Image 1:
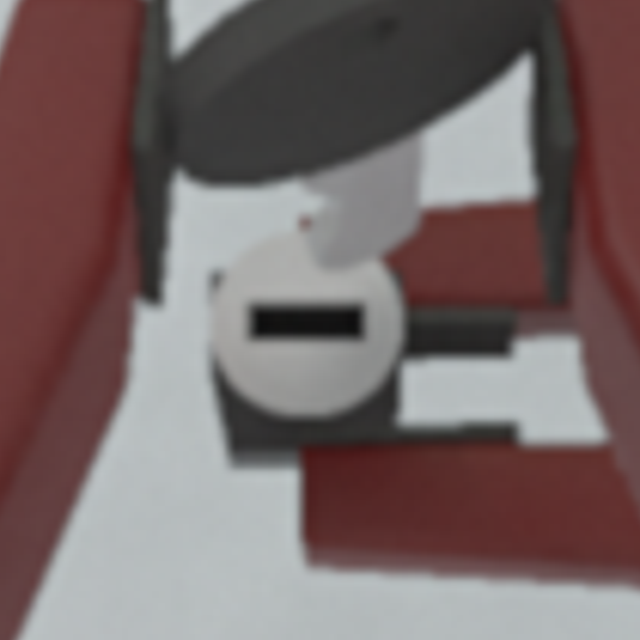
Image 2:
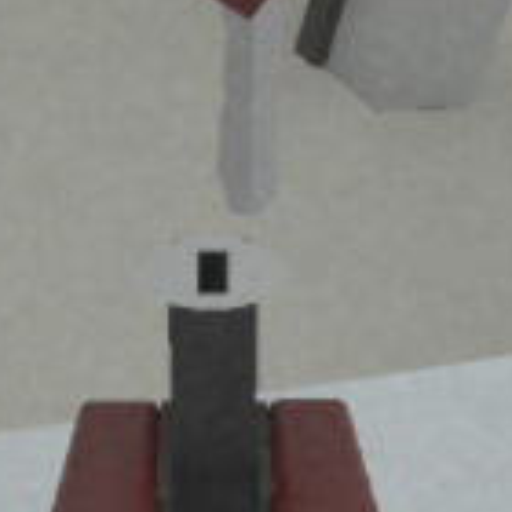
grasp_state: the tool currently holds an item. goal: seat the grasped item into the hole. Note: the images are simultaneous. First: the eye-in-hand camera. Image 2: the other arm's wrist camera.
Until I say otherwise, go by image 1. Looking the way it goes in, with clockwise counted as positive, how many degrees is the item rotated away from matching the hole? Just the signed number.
-23
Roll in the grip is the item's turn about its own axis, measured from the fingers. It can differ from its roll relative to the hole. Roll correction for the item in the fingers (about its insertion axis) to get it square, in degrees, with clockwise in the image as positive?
23°
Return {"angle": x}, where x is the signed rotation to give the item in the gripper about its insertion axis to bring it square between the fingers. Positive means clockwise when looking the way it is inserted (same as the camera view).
{"angle": 23}
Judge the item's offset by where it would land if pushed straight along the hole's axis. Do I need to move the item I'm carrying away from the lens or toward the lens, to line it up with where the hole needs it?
I need to move it toward the lens.
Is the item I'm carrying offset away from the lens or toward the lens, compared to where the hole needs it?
It's offset away from the lens.
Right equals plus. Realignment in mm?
-4.0 mm
